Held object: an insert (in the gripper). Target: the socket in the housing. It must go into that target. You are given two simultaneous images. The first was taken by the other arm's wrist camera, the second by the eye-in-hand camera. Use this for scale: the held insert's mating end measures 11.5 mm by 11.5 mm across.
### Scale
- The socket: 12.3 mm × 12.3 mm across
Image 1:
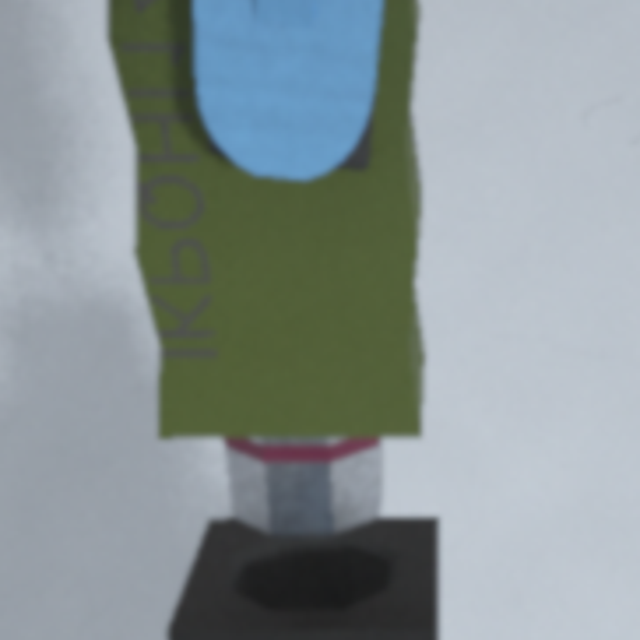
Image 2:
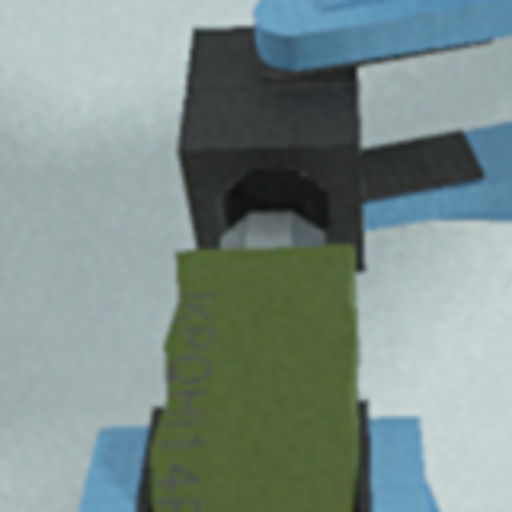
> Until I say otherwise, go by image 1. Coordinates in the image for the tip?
(309, 506)

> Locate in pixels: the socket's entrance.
(313, 568)

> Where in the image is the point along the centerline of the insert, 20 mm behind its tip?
(292, 245)

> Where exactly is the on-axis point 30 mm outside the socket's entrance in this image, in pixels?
(287, 179)

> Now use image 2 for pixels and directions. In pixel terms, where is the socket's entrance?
(276, 215)

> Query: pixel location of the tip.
(275, 248)

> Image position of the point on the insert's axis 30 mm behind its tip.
(265, 467)

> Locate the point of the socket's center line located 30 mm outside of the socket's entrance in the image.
(268, 421)

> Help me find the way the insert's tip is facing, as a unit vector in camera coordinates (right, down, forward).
[-0.03, -0.76, 0.64]

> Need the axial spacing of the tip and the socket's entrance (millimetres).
5.5 mm

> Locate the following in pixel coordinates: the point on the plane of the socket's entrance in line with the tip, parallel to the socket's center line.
(276, 215)

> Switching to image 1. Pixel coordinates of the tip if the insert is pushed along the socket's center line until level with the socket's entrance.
(313, 568)

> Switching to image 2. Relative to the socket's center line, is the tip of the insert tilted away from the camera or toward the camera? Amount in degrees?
0 degrees

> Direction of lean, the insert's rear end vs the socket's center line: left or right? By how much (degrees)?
0 degrees
